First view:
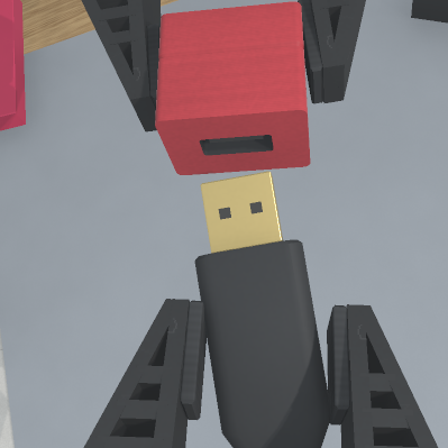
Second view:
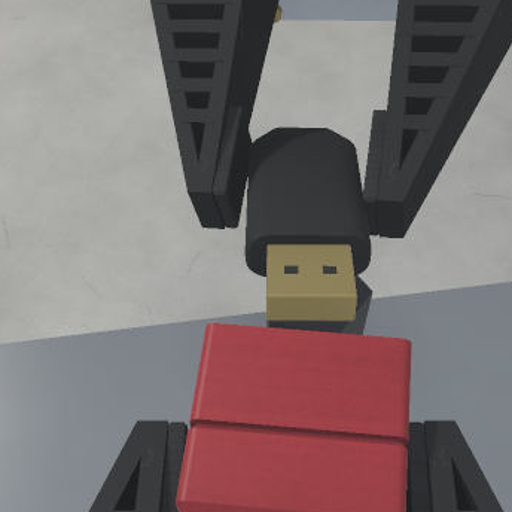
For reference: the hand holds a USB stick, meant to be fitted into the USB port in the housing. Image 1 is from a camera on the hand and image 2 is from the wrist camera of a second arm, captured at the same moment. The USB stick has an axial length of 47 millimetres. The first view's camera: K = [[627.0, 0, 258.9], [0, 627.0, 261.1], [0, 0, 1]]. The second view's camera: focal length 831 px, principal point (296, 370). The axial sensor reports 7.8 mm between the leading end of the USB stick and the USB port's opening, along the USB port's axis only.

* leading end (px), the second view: (311, 308)
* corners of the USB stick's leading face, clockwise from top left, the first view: (199, 183), (270, 170), (272, 175), (204, 187)
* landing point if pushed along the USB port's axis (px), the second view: (306, 359)
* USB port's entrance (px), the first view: (236, 145)
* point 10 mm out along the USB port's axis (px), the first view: (237, 195)
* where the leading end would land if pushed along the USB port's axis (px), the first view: (236, 140)
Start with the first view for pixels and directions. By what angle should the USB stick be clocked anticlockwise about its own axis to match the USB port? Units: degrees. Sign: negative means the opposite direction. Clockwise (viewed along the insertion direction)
-0.7
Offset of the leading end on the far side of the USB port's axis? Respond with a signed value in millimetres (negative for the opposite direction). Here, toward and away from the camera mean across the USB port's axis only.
-1.7
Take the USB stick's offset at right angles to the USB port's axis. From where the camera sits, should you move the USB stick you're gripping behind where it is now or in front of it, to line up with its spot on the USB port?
Behind
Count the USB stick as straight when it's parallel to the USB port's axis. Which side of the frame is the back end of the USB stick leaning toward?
Right
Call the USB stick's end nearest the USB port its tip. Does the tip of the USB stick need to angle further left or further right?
Further right
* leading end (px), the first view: (236, 179)
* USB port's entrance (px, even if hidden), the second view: (307, 366)
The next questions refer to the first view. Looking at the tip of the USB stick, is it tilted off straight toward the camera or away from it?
Toward
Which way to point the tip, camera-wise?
Away from the camera.
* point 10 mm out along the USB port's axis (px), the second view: (313, 302)
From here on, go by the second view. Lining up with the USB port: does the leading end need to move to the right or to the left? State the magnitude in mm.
right, 0.2 mm
